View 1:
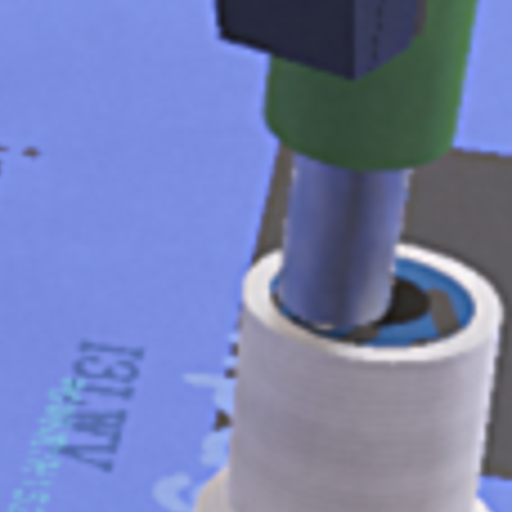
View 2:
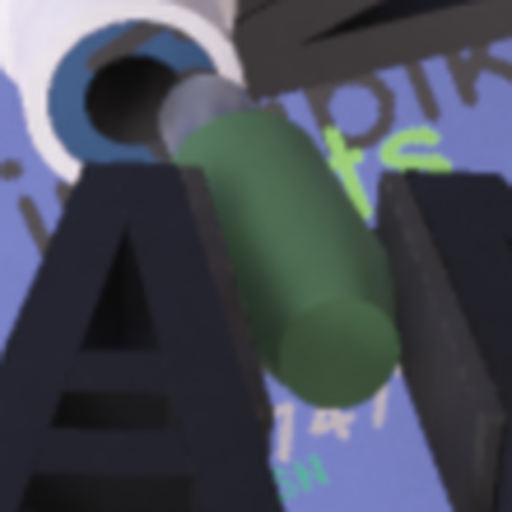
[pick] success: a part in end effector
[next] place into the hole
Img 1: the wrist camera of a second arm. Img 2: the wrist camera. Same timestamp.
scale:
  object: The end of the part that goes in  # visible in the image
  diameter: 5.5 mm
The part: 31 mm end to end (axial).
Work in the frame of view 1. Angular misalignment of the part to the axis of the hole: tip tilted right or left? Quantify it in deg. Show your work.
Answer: Tip at (330, 308)
10 mm back along its center line: (356, 138)
If it were straight, that would be at (349, 128)
The difference has a component of 7.4 px right
At about 21.21 px/mm, that's 7.4 / 21.21 = 0.3 mm
Its tail end leans asin(0.3 / 10) = 2° that way, so its tip points left
Final answer: left, 2°
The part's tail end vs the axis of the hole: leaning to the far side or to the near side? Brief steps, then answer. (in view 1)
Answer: Tip at (330, 308)
10 mm back along its center line: (356, 138)
If it were straight, that would be at (349, 128)
The difference has a component of 8.5 px to the near side
At about 8.81 px/mm, that's 8.5 / 8.81 = 1.0 mm
Its tail end leans asin(1.0 / 10) = 6° that way, so its tip points to the far side
Final answer: near side
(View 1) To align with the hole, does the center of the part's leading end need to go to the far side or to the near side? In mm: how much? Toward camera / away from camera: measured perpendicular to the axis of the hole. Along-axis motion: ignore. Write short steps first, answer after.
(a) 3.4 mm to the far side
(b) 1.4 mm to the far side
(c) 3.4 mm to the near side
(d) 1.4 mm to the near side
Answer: View 1: tip at (330, 308), hole at (371, 298)
View 2: tip at (203, 112), hole at (134, 99)
Let g be the gap along the axis, d the offset away from view 1's camera, and s the offset to the right in view 1
s ≈ -1.9 mm
In view 1 it looks -0.7 mm out along the axis: 0.88 g + 0.47 d = -0.7
In view 2 it looks 3.7 mm across the axis (right is positive): -0.99 d - 0.16 s = 3.7
Solving: g = 1.0 mm, d = -3.4 mm
Final answer: a
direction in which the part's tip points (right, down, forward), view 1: [-0.02, 0.84, 0.54]
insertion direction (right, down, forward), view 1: [-0.01, 0.89, 0.45]
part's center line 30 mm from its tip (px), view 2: (333, 344)
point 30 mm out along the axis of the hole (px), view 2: (205, 367)
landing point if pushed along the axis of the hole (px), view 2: (201, 105)
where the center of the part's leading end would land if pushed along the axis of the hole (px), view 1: (328, 326)
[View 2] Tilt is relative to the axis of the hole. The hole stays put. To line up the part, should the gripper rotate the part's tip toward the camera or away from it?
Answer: Rotate the tip 3° toward the camera.
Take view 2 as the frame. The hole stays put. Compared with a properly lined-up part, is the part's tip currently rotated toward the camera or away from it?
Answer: The tip is rotated 3° away from the camera.
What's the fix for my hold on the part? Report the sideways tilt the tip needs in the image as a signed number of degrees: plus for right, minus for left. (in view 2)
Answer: 5°
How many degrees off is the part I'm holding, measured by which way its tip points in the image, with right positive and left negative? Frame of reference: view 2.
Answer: -5°
